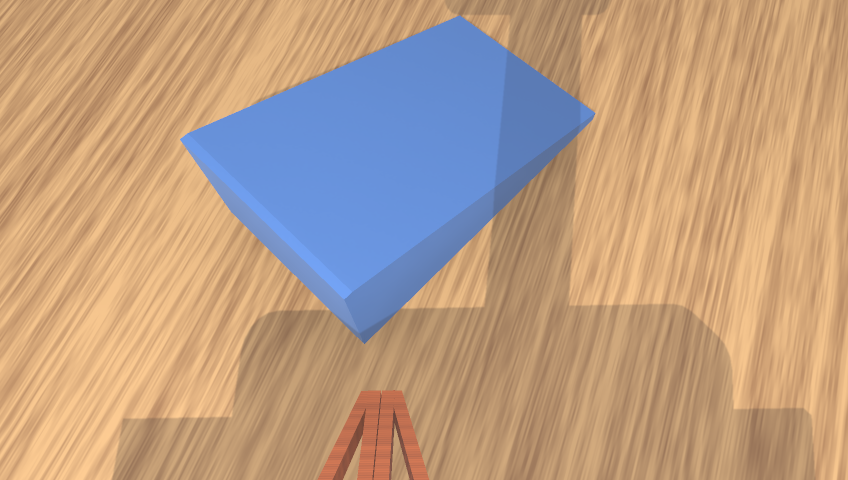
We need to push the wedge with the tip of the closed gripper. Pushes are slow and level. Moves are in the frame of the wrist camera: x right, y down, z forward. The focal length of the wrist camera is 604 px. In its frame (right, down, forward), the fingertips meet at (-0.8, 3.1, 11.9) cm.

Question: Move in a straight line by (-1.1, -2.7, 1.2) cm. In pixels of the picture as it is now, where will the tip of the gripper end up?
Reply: (333, 258)

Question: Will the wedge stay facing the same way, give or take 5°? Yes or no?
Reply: No
